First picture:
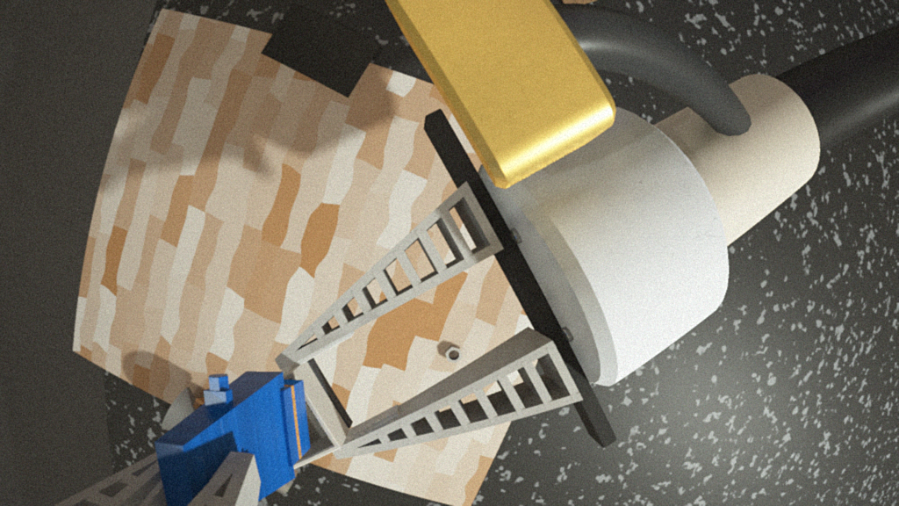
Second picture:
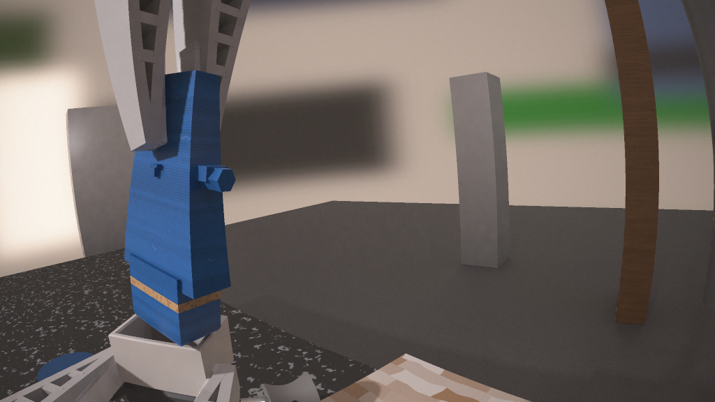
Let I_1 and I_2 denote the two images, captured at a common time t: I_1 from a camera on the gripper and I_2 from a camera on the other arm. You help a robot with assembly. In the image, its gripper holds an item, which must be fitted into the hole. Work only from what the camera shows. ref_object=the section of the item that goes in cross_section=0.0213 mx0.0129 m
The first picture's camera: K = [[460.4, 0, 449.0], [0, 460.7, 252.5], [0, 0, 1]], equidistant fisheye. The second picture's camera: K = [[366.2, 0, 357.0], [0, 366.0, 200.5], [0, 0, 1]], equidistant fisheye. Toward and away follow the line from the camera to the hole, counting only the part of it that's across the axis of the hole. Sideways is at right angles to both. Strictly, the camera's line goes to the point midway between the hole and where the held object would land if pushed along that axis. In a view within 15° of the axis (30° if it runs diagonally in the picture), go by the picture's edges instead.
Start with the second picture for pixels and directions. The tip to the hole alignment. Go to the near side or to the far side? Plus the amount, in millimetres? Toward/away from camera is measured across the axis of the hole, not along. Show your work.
The second picture: tip at [175, 322], hole at [167, 325]
The first picture: tip at [287, 413], hole at [291, 423]
Let g be the gap along the axis, d the offset away from the second picture's camera, and s the offset to the right in the second picture
s ≈ 2.2 mm
In the second picture it looks 0.4 mm out along the axis: 0.9 g + 0.43 d - 0.01 s = 0.4
In the first picture it looks -1.8 mm out along the axis: 0.48 g + 0.86 d + 0.16 s = -1.8
Solving: g = 2.3 mm, d = -3.8 mm
Final answer: 3.8 mm to the far side
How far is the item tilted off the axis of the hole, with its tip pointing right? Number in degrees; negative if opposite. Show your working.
Tip at [175, 322]
50 mm back along its center line: [177, 120]
If it were straight, that would be at [156, 120]
The difference has a component of 20.0 px right
At about 4.18 px/mm, that's 20.0 / 4.18 = 4.8 mm
Its tail end leans asin(4.8 / 50) = 6° that way, so its tip points left
Final answer: -6
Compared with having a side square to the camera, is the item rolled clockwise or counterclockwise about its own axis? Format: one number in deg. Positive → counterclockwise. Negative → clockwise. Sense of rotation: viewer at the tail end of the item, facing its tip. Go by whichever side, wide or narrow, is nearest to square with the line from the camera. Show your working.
Across its tip, its midline runs from [156, 329] to [193, 315]
Square to the camera, that would run from [152, 323] to [198, 321]
So it's rolled about 35° counterclockwise
Final answer: 35
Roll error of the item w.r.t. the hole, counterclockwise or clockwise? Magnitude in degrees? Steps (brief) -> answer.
Across its tip, its midline runs from [156, 329] to [193, 315]
Matched to the hole, that would run from [164, 333] to [185, 313]
So it's rolled about 26° clockwise
Final answer: 26° clockwise
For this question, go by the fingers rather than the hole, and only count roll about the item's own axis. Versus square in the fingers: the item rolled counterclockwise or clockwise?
counterclockwise
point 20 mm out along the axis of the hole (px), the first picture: [270, 450]
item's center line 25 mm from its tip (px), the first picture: [253, 437]
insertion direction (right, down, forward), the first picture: [-0.03, -0.02, 1.00]
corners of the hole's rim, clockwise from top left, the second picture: [117, 332], [146, 308], [218, 317], [196, 345]
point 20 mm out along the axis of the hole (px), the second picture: [156, 253]
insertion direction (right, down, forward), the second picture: [0.00, 0.99, 0.15]
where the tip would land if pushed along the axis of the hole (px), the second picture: [177, 330]
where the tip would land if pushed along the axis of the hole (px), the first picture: [290, 410]
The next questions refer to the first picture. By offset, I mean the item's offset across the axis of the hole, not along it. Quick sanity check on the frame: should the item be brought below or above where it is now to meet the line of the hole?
Below
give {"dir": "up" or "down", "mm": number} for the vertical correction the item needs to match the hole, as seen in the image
{"dir": "down", "mm": 4.4}
